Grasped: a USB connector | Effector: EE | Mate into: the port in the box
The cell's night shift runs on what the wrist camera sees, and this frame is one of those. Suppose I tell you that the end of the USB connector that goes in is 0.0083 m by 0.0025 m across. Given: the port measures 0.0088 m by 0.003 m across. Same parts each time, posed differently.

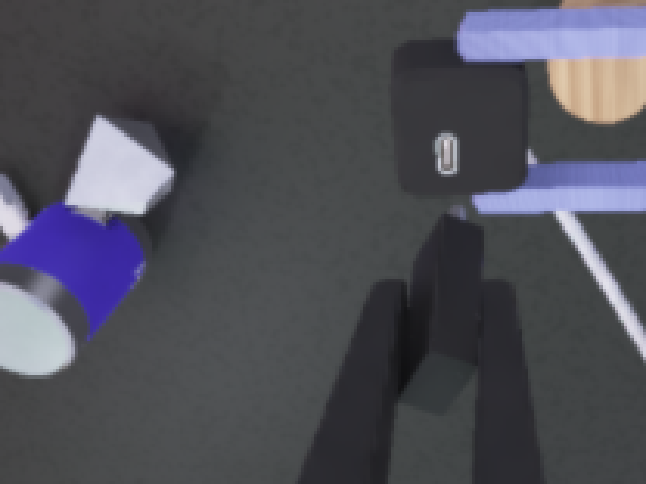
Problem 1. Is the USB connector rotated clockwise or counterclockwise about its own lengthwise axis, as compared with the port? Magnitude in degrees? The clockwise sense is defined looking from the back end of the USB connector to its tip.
clockwise, 27°

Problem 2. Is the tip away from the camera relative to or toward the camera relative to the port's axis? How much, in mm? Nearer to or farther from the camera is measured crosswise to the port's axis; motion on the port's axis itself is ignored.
toward, 5 mm

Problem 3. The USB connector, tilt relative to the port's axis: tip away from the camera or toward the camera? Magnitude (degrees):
toward, 3°

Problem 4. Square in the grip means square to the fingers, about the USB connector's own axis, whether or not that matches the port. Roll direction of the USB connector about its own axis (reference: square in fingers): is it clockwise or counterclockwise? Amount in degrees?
clockwise, 27°
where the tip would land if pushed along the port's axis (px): (446,136)

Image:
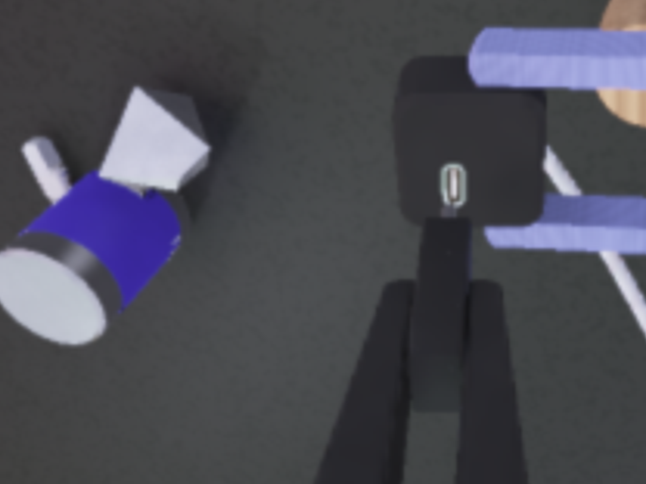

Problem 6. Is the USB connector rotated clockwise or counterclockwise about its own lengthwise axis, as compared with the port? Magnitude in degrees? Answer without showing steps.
0°

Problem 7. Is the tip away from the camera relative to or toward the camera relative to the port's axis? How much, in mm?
0 mm

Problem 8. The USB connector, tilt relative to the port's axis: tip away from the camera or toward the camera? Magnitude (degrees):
0°

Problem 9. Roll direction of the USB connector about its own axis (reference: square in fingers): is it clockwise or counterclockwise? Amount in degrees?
0°
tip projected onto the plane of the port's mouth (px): (453,185)

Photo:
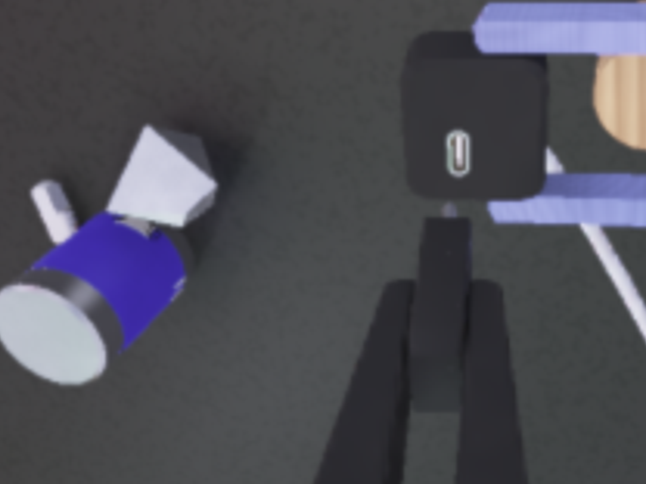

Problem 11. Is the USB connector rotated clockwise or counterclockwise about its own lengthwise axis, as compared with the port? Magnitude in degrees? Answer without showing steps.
0°

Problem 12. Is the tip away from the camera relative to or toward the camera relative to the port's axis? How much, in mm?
away, 4 mm

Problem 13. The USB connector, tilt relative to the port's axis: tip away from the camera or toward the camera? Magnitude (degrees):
toward, 6°

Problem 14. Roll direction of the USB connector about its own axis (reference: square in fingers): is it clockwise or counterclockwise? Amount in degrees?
0°
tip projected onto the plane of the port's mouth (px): (456,170)

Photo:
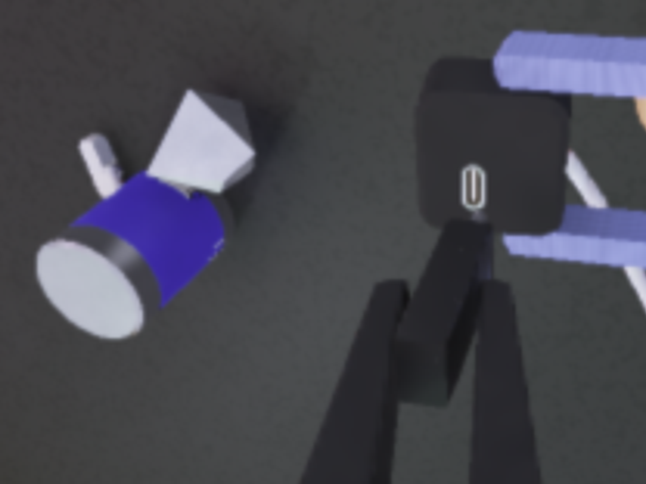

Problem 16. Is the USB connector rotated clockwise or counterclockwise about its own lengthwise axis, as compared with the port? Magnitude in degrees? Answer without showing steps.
counterclockwise, 1°

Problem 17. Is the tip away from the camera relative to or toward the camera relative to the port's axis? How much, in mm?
away, 2 mm

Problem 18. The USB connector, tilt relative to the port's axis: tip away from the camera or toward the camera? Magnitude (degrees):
away, 2°

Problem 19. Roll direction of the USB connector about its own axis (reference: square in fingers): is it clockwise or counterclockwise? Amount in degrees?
0°
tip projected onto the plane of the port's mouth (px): (484,200)

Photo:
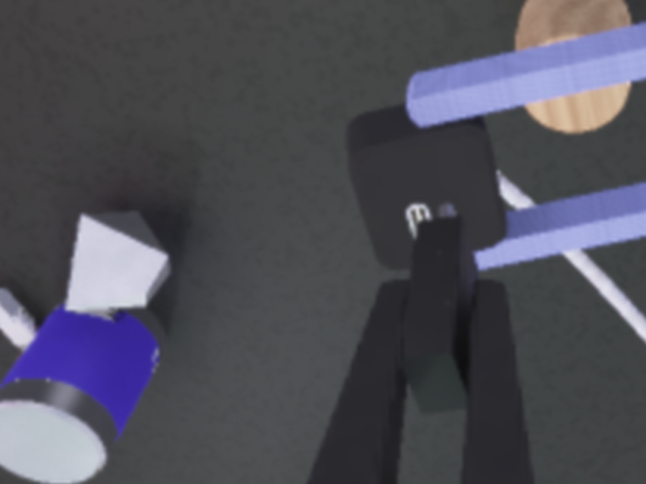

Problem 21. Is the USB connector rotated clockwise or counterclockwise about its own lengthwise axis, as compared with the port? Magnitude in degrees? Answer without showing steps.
counterclockwise, 3°

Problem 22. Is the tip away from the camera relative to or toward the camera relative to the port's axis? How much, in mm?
toward, 12 mm

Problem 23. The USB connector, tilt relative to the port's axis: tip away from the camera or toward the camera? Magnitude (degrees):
toward, 2°

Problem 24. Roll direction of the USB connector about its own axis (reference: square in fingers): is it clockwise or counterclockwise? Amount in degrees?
counterclockwise, 12°
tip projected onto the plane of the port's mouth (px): (439,171)

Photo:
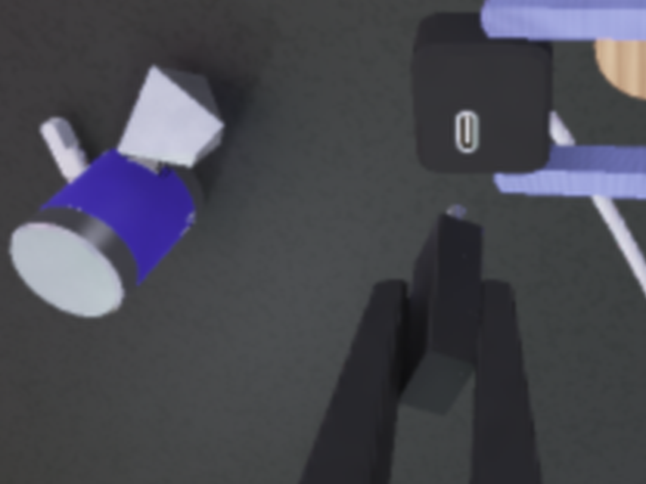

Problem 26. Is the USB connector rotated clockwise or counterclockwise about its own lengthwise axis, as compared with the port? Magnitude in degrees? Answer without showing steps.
clockwise, 24°

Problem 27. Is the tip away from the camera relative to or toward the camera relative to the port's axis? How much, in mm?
away, 1 mm

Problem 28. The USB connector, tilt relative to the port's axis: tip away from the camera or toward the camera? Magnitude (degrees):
0°

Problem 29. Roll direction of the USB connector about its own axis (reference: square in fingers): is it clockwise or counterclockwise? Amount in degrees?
clockwise, 24°
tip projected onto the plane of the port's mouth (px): (458,134)

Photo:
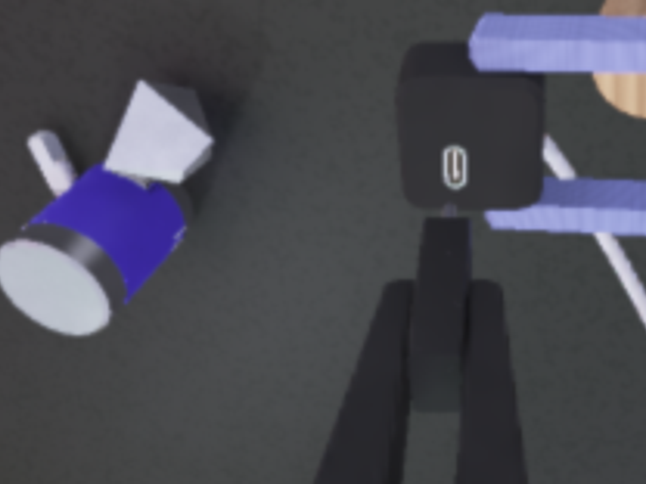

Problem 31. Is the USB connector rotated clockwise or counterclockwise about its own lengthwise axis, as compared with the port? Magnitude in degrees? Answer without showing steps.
0°

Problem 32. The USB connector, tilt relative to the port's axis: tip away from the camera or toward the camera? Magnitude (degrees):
0°

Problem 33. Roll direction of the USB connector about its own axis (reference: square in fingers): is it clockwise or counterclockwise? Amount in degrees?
0°
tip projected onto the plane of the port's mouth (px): (455,167)

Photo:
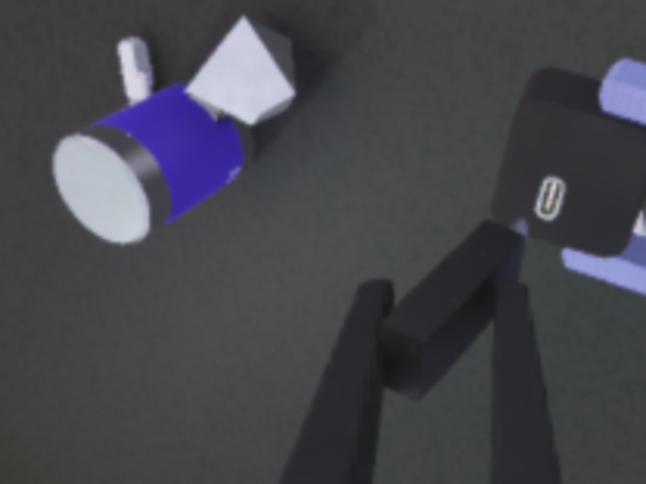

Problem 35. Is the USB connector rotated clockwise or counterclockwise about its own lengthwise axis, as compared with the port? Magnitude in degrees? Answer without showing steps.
counterclockwise, 6°

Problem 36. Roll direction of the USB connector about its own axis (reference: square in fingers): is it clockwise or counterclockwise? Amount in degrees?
clockwise, 7°
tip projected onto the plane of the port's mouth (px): (533,194)
